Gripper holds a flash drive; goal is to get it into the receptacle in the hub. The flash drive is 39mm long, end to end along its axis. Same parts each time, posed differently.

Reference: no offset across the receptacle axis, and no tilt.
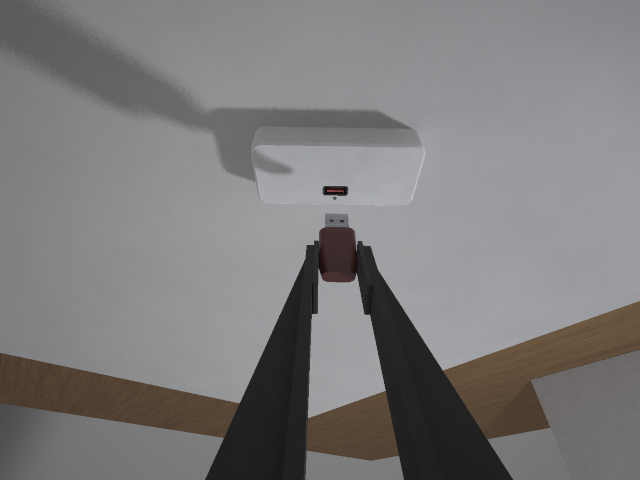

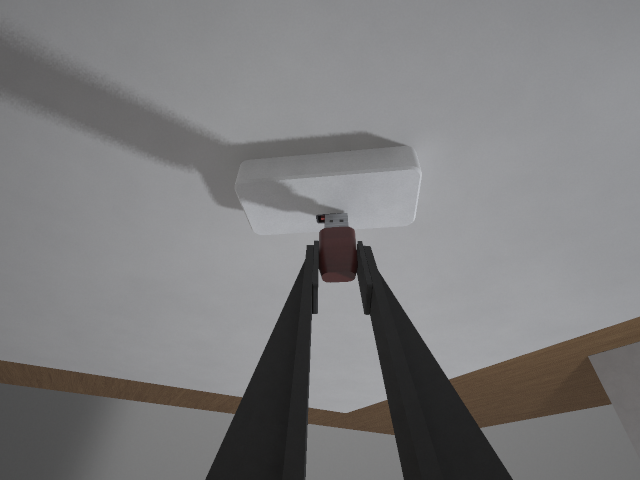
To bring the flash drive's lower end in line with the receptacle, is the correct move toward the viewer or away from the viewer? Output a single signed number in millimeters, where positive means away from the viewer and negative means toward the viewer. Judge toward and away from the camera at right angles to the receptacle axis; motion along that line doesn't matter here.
2.7

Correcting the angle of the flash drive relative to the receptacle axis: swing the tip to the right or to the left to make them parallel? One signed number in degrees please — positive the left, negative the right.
-1

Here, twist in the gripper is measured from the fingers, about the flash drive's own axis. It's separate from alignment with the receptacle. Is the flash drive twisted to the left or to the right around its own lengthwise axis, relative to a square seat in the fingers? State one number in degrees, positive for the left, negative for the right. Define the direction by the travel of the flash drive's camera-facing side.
7

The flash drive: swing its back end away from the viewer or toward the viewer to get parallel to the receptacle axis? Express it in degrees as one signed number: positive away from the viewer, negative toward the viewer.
3

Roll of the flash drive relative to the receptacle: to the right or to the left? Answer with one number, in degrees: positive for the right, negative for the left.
1

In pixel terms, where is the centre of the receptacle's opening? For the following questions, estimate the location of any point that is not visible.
(329, 218)

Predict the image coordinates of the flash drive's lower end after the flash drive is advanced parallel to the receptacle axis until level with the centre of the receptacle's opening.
(336, 214)

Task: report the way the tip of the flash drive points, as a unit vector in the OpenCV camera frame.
[0.01, -0.74, 0.67]

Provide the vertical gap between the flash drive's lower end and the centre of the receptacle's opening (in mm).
1.2

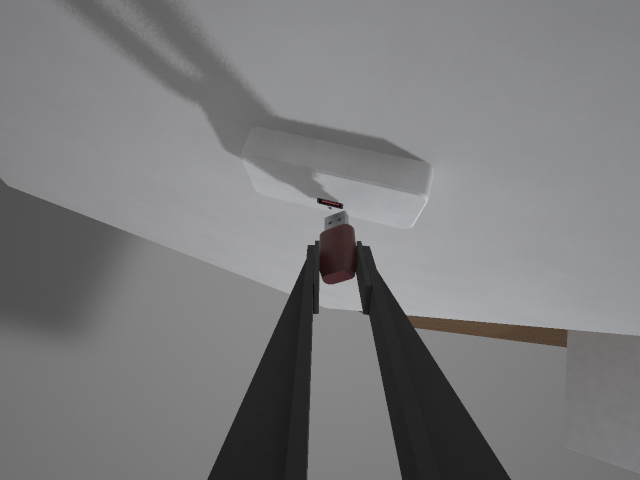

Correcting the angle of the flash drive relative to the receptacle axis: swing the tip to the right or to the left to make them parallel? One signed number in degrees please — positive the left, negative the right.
-12

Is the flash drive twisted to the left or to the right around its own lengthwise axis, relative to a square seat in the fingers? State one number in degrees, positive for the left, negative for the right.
29

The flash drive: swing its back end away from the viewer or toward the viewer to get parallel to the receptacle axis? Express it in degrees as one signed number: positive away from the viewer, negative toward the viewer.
25

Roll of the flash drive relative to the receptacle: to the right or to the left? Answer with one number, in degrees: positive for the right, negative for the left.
-29

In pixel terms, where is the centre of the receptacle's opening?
(330, 203)

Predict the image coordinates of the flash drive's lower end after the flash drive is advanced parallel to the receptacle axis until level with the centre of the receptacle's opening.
(339, 206)

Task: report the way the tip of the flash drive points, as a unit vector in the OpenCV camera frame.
[0.01, -0.74, 0.67]

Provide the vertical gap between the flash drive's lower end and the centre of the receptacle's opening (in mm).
6.3

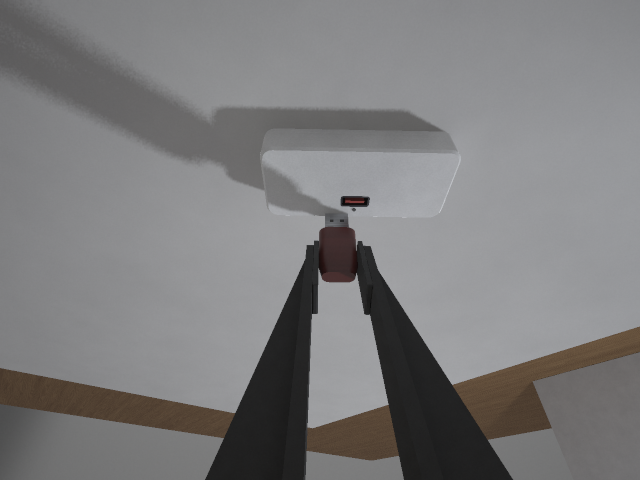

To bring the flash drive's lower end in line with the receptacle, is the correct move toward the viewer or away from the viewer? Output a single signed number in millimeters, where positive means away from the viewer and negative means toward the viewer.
-9.2

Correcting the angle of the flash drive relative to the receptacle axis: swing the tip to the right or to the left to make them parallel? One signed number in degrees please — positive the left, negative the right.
0

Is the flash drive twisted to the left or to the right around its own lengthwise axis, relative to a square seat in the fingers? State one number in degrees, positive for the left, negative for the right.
0

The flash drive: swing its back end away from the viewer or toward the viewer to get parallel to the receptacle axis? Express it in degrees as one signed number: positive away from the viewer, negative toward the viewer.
0

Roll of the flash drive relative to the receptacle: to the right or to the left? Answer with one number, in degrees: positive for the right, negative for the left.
0

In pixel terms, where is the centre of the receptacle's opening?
(354, 201)

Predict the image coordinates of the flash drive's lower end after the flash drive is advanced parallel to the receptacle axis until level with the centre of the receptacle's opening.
(336, 216)

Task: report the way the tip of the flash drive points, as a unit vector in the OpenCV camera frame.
[0.01, -0.74, 0.67]

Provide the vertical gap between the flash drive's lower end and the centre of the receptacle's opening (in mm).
0.2

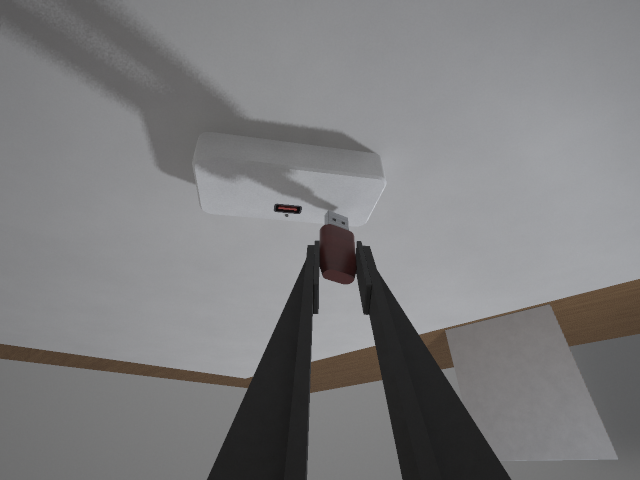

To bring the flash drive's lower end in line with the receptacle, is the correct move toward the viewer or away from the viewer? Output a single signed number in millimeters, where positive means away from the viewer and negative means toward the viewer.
-2.6

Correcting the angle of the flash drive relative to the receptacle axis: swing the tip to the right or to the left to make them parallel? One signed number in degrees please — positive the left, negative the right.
2

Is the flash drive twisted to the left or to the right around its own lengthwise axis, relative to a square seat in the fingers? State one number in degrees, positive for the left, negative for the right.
-26

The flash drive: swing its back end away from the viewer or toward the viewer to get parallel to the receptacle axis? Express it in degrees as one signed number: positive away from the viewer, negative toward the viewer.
9

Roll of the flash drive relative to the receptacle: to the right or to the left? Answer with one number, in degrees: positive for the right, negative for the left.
16

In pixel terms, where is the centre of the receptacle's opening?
(287, 208)

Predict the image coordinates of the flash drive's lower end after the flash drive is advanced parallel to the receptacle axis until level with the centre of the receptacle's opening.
(335, 210)

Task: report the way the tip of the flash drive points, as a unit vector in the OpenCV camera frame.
[0.01, -0.74, 0.67]

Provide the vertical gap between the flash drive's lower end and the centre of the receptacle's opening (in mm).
3.7

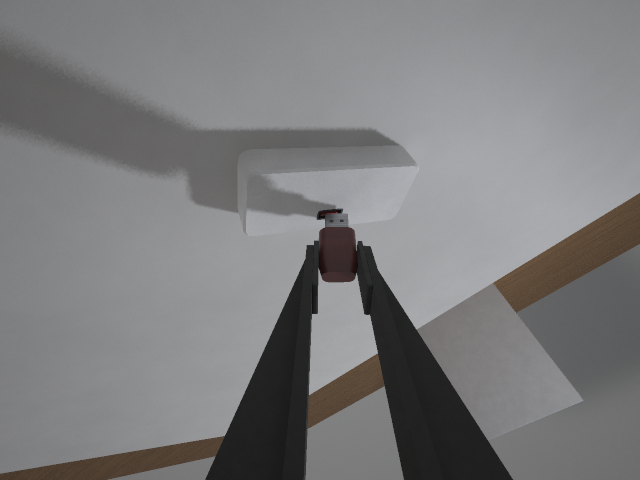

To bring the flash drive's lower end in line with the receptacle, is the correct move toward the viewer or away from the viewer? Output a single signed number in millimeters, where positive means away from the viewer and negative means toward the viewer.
-1.5

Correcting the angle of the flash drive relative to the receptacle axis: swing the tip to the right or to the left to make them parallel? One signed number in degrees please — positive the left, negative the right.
17

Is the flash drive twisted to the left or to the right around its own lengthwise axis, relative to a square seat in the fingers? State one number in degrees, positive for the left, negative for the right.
2

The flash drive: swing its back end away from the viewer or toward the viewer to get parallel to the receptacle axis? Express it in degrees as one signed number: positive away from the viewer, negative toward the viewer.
11

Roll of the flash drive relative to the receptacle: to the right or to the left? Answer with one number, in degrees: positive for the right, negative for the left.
-12

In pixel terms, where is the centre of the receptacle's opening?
(329, 214)

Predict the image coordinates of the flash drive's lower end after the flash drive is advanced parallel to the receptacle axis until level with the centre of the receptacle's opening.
(334, 213)

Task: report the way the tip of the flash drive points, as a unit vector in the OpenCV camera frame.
[0.01, -0.74, 0.67]

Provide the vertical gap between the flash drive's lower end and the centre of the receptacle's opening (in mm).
2.2

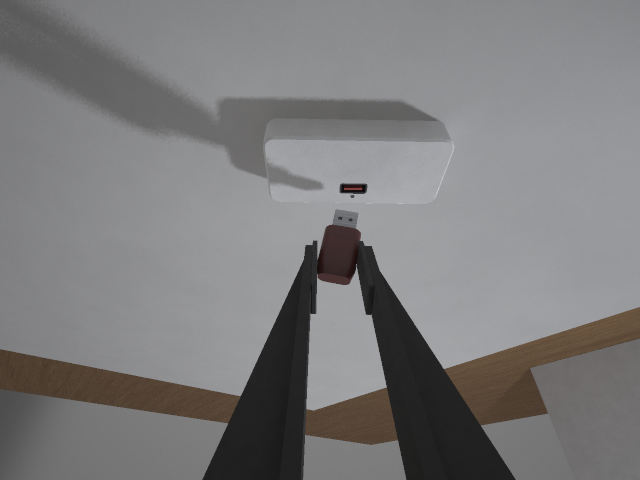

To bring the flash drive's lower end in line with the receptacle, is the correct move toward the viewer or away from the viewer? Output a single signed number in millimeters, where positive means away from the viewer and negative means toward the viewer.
-5.9

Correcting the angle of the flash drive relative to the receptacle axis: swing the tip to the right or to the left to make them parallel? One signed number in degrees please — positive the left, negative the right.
11

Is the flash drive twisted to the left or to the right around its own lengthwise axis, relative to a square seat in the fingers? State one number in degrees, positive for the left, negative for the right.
0

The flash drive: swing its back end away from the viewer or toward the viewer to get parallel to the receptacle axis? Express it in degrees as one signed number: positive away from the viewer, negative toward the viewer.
-4

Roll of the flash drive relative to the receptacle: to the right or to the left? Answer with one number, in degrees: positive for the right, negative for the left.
0

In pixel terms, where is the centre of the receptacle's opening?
(353, 188)

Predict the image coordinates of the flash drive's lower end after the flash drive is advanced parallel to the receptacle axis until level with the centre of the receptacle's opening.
(345, 197)

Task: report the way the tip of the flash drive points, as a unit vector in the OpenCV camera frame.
[0.20, -0.80, 0.56]

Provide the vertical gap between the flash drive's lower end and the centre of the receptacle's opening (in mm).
12.1

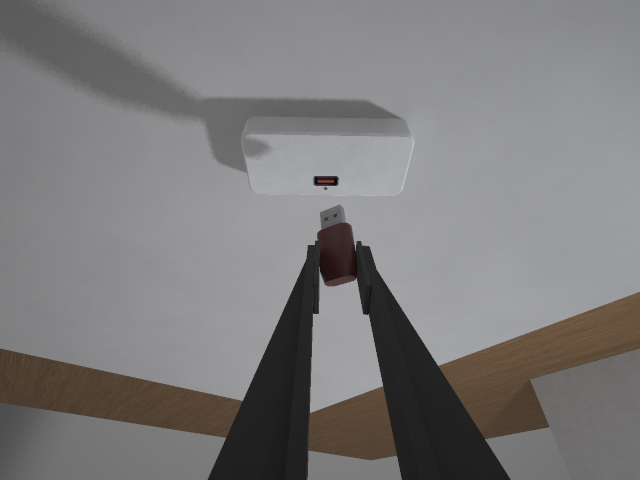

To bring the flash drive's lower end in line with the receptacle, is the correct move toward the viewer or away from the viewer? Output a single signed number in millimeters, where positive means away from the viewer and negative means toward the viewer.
2.2

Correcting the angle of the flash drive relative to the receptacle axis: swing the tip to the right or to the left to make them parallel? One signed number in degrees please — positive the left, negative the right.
-5

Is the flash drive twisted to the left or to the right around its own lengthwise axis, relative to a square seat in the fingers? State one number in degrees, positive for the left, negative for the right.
31

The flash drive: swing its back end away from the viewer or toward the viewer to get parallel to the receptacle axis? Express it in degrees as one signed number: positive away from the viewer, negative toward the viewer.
-13

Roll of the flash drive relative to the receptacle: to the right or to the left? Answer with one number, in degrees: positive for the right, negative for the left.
-32

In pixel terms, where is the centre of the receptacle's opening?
(325, 181)

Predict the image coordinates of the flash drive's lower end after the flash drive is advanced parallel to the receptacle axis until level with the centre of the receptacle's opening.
(330, 177)

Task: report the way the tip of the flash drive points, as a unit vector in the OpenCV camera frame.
[-0.08, -0.87, 0.49]

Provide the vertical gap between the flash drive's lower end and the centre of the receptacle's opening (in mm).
27.3
